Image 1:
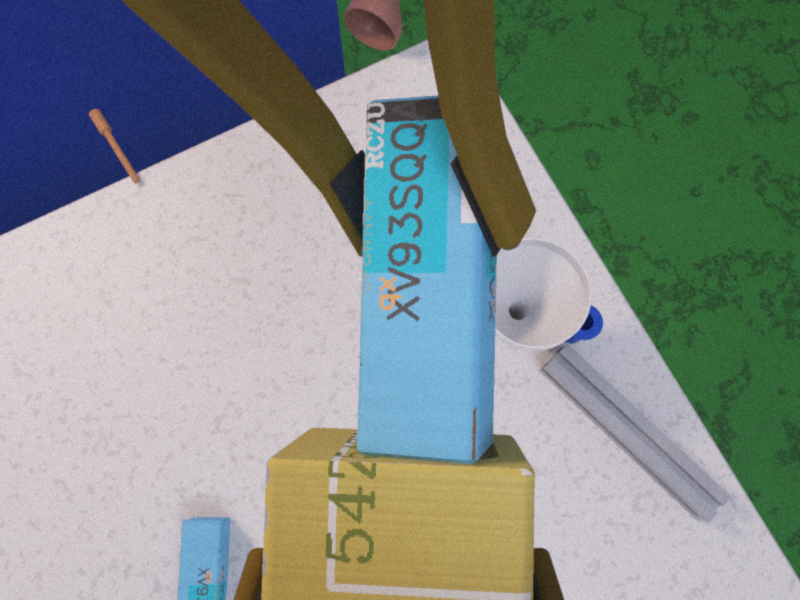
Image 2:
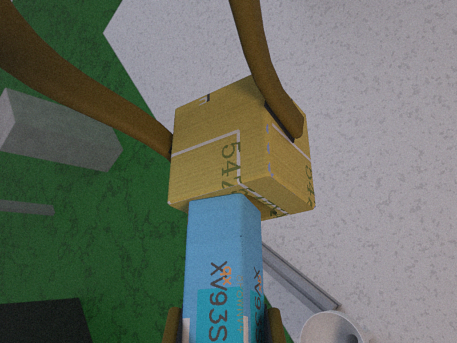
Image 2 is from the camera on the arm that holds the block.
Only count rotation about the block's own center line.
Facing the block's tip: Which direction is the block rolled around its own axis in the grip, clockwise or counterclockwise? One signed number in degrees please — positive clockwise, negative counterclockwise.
24
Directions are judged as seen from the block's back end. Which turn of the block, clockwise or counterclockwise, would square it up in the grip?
clockwise
